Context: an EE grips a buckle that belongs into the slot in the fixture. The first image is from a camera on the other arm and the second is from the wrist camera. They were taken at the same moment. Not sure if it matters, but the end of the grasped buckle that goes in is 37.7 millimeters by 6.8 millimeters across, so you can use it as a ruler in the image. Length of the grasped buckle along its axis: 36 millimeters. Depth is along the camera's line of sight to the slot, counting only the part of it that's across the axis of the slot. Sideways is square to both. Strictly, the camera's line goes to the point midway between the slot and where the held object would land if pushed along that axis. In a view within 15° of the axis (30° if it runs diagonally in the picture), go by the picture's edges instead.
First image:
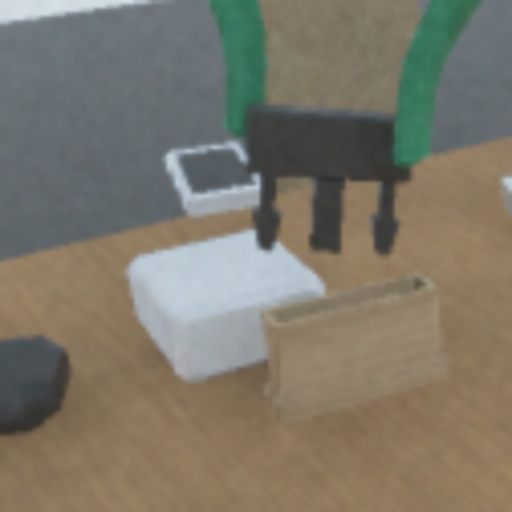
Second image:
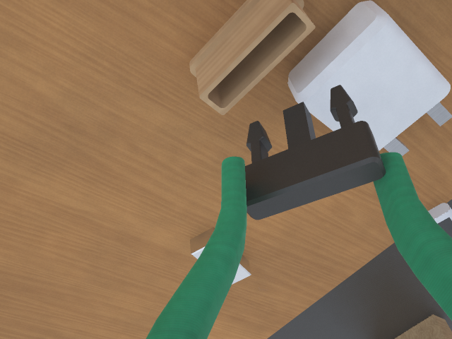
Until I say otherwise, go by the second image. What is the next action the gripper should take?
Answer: Swing the buckle's back end 10 degrees right and 4 degrees to the near side, pivoting on its leading end. Roll it 15 degrees counterclockwise, as seen from its back end. Shift the buckle 6.1 mm left and 20.6 mm to the near side. Then push it straight in.

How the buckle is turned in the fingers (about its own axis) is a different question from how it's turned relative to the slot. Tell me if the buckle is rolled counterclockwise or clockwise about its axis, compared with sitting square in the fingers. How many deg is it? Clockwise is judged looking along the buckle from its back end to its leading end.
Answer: 28 degrees counterclockwise
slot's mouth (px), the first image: [349, 298]
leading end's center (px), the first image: [324, 249]
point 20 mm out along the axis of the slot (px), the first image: [340, 223]
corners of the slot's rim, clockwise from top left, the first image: [268, 311], [416, 275], [428, 286], [278, 323]
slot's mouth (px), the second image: [255, 63]
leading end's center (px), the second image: [296, 111]
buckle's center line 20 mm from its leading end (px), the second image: [304, 152]
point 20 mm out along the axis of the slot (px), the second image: [267, 93]
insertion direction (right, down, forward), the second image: [-0.12, -0.63, 0.77]
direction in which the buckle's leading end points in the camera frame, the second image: [0.00, -0.73, 0.68]
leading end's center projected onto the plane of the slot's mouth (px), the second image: [292, 103]
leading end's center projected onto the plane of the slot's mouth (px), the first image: [327, 268]

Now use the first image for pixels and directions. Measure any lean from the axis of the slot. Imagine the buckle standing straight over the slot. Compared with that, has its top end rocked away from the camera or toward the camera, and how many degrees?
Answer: Away from the camera, 3 degrees.

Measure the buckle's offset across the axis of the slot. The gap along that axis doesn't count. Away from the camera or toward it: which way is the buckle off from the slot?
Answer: away

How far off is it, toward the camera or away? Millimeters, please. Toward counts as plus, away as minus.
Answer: -21.0 mm
